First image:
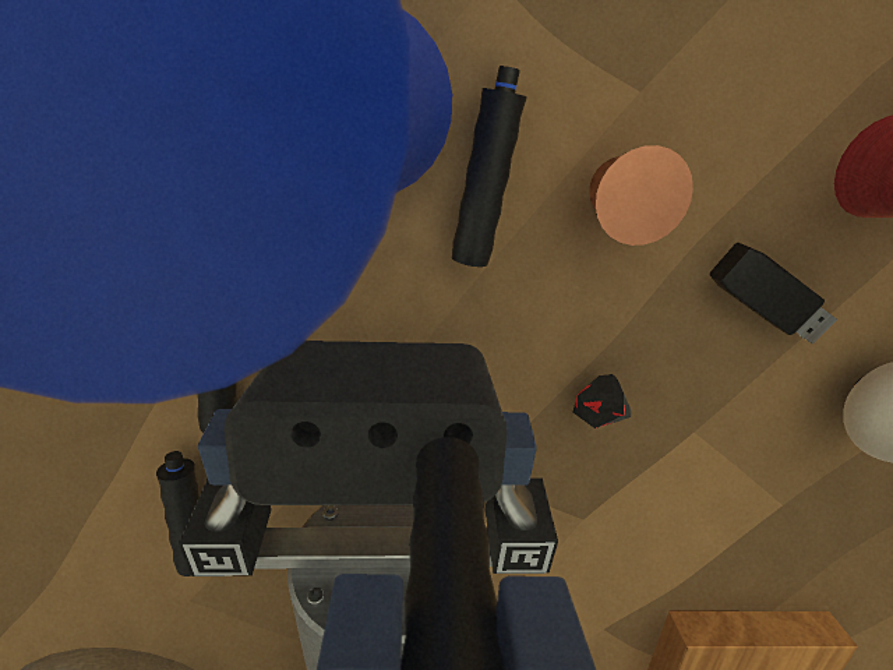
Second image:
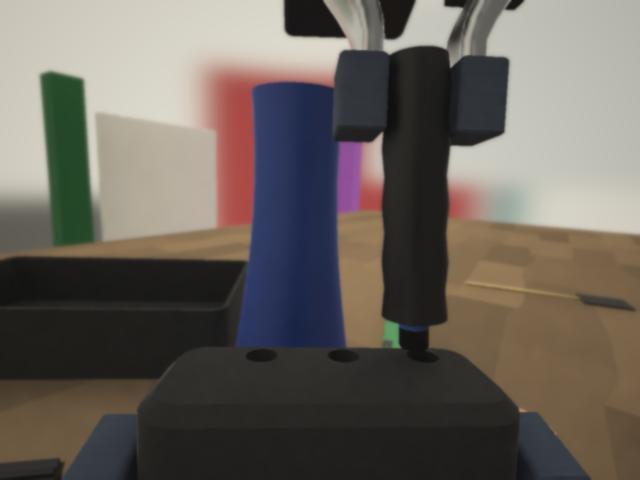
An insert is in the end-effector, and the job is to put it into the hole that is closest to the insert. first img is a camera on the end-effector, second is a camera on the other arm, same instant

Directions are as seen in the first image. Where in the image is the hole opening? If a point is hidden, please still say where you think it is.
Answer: (458, 435)
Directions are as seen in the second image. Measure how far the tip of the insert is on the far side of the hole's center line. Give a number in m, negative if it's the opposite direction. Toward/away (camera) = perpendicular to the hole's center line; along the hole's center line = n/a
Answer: -0.0022
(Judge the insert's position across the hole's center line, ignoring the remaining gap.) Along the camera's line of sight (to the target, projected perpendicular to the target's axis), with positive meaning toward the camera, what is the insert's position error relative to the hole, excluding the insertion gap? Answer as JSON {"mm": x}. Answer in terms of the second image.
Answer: {"mm": 2.2}
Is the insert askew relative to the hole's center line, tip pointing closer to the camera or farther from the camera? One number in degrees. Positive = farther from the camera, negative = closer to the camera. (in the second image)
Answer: 1
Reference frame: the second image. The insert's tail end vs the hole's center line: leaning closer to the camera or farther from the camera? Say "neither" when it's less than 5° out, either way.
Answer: neither
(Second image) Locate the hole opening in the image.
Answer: (422, 356)
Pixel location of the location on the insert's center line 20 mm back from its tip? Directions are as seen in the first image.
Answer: (448, 507)
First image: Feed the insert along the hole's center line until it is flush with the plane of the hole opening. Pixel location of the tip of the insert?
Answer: (446, 441)
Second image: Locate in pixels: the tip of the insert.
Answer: (413, 345)
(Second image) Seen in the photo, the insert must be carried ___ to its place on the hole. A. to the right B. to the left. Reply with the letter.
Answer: A
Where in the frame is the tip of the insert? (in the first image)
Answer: (447, 447)
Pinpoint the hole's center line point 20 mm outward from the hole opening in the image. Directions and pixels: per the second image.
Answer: (427, 264)
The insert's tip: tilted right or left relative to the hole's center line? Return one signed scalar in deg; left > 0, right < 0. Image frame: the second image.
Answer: -2
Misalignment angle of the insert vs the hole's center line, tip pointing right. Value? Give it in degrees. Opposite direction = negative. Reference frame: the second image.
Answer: 2
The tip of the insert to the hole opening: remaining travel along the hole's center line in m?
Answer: 0.0028 m
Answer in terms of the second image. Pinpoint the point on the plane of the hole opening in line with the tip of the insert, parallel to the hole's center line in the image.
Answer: (413, 358)
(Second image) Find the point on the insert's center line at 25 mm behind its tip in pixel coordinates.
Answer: (414, 228)
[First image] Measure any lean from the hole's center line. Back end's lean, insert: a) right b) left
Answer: b
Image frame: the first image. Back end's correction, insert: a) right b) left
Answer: a
